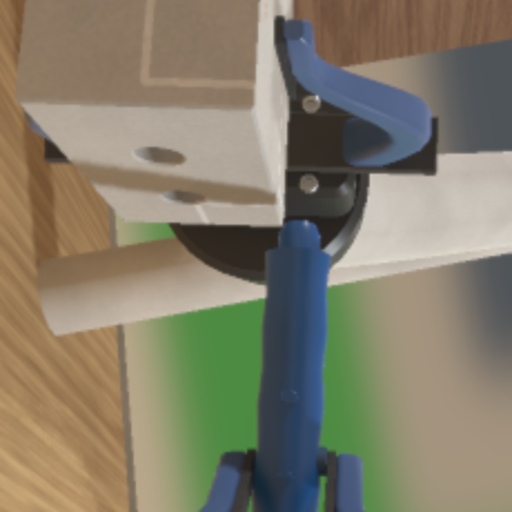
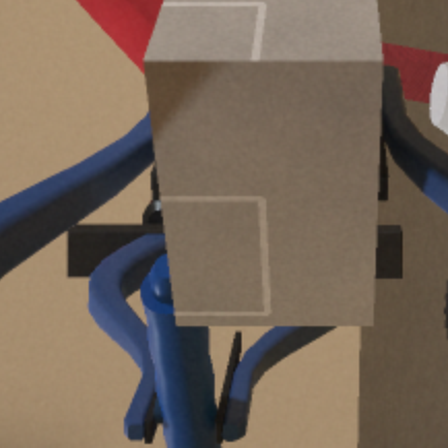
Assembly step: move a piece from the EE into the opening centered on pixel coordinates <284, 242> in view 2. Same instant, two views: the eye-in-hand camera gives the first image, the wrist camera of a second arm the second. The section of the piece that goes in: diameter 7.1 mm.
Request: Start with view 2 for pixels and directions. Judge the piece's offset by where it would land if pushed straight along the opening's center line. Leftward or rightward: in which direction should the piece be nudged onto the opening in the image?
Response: Rightward
